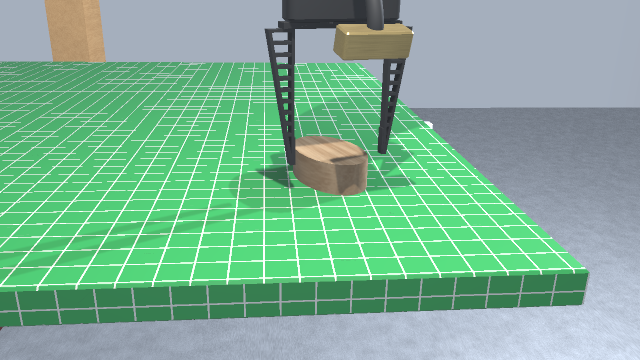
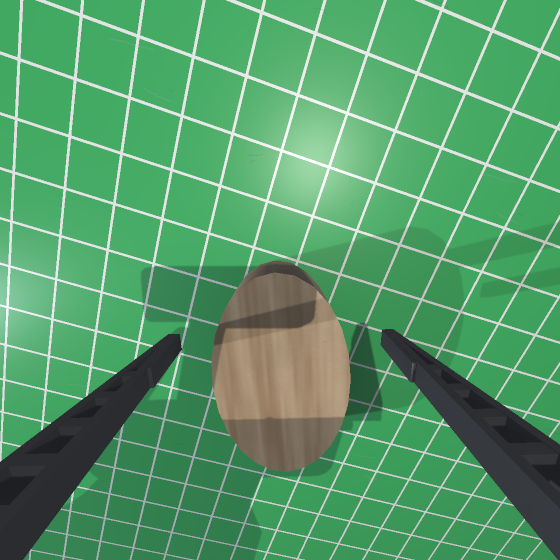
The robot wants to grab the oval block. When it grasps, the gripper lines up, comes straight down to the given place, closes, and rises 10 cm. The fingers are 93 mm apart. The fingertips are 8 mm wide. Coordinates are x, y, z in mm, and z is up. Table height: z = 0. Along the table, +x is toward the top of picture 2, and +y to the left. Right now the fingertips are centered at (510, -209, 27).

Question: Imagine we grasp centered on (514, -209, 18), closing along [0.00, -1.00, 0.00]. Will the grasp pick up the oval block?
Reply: Yes.
